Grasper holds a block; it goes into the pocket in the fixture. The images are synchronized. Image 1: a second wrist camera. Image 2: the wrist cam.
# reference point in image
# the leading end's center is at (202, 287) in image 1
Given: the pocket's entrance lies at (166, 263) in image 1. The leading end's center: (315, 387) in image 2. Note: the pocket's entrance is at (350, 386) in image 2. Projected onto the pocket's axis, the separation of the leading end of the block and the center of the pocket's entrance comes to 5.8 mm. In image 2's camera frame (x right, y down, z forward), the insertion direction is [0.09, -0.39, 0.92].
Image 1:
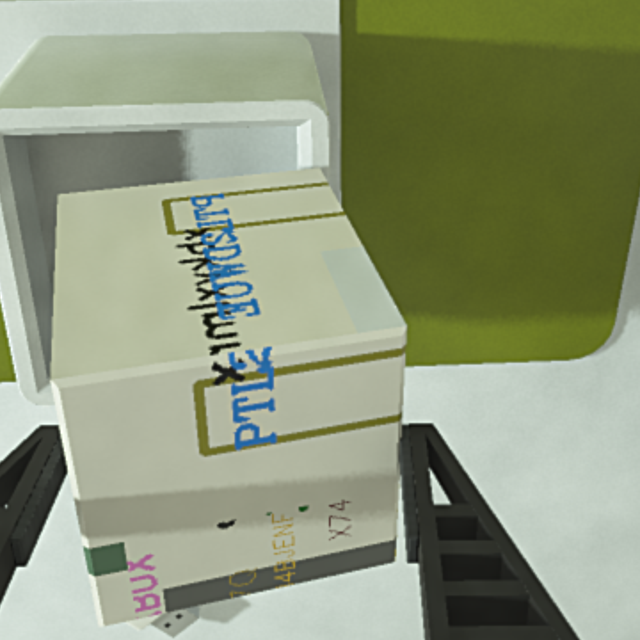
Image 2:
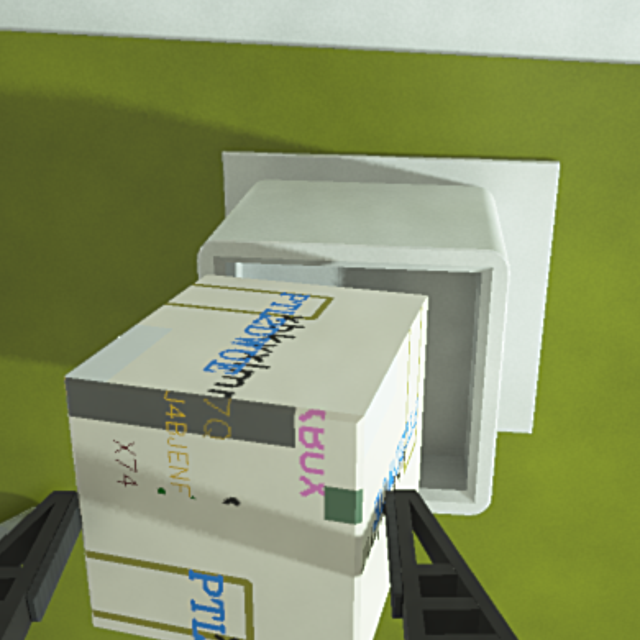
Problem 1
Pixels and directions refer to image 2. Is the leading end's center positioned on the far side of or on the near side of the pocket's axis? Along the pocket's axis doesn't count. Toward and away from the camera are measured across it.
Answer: near side
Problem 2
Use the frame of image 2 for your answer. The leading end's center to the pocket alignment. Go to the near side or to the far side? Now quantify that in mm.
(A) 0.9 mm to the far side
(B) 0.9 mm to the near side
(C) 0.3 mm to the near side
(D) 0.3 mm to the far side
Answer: A
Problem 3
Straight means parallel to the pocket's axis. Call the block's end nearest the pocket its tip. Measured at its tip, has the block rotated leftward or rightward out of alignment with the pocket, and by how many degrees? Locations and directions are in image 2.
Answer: Rightward, 9°
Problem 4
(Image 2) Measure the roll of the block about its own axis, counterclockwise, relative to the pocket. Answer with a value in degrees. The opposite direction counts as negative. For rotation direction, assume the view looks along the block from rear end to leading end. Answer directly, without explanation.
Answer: 0
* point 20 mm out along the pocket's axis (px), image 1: (158, 317)
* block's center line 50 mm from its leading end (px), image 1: (242, 465)
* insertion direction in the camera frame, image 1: [-0.13, -0.45, 0.89]
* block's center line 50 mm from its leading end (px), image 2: (224, 518)
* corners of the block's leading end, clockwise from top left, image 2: (212, 277), (423, 297), (414, 493), (221, 464)
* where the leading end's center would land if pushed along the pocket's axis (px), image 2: (319, 374)
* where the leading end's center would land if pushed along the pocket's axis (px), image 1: (203, 272)
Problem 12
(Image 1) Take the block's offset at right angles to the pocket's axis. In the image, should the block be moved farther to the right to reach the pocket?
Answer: No
